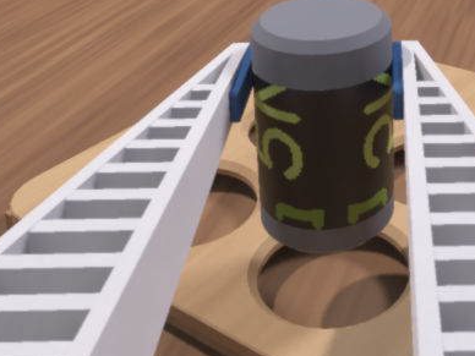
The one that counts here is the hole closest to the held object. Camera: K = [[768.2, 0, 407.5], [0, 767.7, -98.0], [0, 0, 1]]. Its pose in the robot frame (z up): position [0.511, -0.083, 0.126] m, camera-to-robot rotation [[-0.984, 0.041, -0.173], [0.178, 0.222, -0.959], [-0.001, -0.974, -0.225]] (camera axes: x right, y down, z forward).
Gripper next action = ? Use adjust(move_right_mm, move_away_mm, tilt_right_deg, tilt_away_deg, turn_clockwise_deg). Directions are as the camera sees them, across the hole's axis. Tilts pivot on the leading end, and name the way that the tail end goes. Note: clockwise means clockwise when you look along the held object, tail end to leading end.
adjust(1.0, 0.5, 0, 0, 0)

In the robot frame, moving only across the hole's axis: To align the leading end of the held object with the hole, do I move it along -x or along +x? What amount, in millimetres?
1.0 mm -x

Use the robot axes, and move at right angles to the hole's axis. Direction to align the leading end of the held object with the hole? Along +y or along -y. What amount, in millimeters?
0.5 mm -y

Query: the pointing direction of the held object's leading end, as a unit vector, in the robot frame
[-0.01, 0.00, -1.00]

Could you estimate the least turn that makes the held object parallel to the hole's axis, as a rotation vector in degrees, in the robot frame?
[0, 0, 0]

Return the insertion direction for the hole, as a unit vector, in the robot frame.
[0.00, 0.00, -1.00]

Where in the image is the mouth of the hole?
x=333, y=264

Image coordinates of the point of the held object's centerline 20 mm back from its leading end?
x=325, y=132

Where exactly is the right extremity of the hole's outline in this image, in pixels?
x=409, y=258

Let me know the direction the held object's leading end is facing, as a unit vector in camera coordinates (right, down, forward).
[0.01, 0.97, 0.23]

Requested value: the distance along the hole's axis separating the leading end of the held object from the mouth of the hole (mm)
12.9

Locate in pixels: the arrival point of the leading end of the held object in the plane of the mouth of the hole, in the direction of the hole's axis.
x=329, y=266

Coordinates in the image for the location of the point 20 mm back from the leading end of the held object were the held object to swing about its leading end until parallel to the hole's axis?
x=325, y=132

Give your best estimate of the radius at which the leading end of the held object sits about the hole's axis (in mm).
1.1

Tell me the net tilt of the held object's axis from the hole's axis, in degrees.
0
